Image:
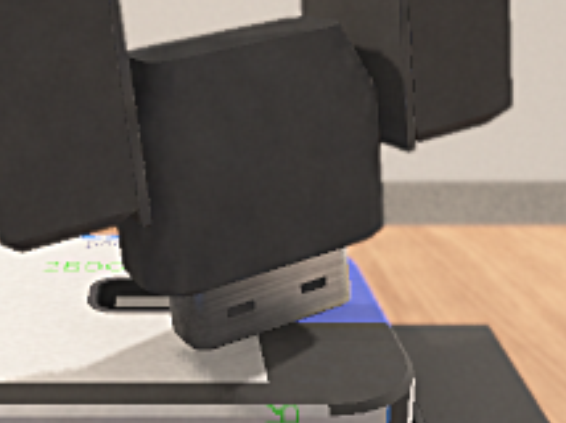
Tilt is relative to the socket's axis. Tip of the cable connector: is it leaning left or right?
Right.

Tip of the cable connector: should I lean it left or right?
Left.

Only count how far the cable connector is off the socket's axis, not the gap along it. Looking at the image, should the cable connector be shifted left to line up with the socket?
Yes

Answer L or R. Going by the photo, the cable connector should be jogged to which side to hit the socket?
L

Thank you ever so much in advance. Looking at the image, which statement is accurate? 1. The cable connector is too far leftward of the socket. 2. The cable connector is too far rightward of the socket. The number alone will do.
2

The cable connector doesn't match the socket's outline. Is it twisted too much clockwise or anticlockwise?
anticlockwise

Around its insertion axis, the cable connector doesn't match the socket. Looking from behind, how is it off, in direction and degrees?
Counter-clockwise by 23°

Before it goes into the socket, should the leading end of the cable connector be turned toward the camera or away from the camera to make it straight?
toward

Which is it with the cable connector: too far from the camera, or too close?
Too close to the camera, 6.4 mm.

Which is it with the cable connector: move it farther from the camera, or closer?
Move it farther from the camera, 6.4 mm.

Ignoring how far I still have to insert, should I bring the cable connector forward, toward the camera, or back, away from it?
I should bring it back.
